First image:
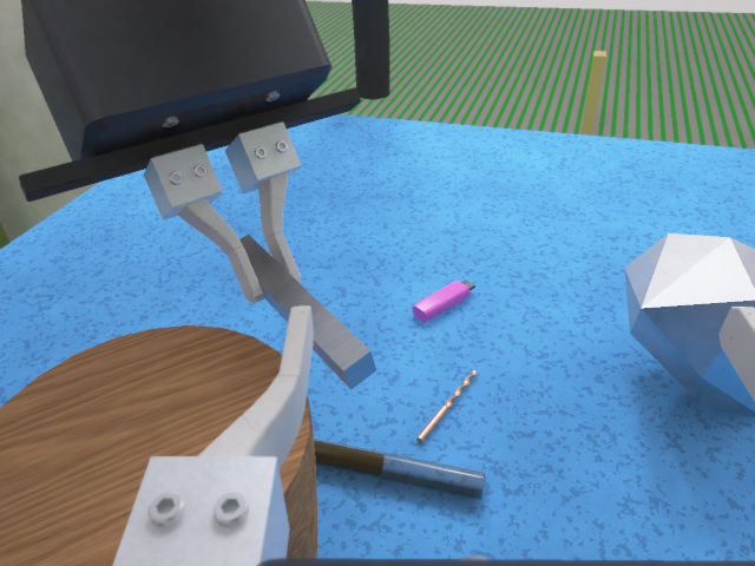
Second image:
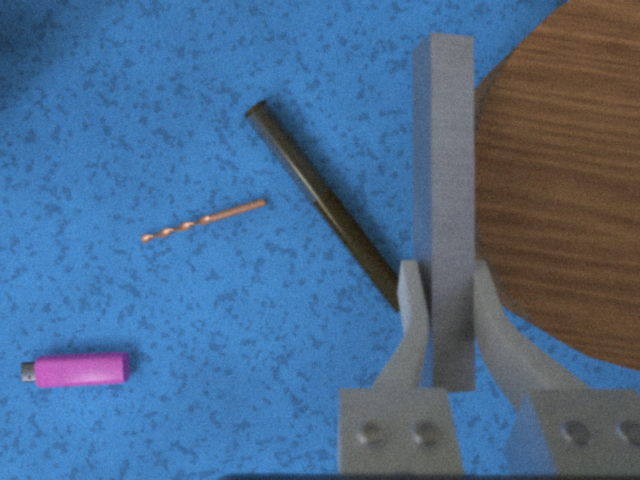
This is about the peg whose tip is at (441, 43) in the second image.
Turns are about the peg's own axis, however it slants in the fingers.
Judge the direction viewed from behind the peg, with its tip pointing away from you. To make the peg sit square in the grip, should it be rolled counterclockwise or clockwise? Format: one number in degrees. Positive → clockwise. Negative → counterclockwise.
-14
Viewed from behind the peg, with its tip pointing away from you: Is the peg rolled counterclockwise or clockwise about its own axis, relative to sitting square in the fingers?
clockwise
